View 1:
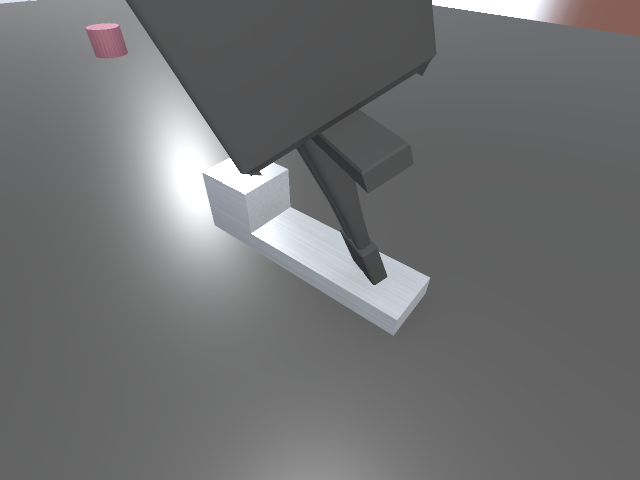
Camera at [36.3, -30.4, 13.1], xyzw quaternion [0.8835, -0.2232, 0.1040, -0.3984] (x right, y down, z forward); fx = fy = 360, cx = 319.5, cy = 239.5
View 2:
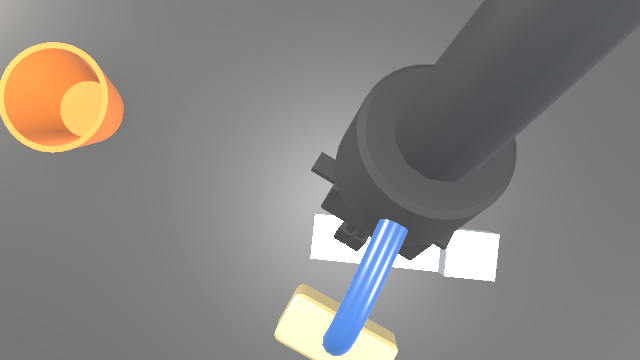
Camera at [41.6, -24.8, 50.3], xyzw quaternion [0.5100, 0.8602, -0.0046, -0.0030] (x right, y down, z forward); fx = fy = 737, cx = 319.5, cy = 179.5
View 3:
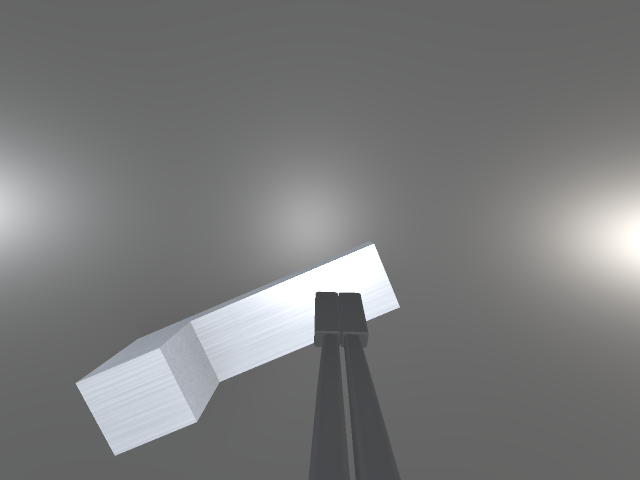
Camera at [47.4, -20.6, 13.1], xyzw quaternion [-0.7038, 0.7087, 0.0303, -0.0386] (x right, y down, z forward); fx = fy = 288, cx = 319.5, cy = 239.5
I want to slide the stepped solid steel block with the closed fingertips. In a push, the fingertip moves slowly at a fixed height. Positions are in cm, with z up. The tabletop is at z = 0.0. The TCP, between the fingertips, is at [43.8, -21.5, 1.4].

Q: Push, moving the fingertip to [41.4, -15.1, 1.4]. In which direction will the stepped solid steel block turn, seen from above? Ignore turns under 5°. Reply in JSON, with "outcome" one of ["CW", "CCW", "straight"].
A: {"outcome": "straight"}

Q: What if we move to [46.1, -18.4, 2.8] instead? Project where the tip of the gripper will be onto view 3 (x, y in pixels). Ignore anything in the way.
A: [255, 248]
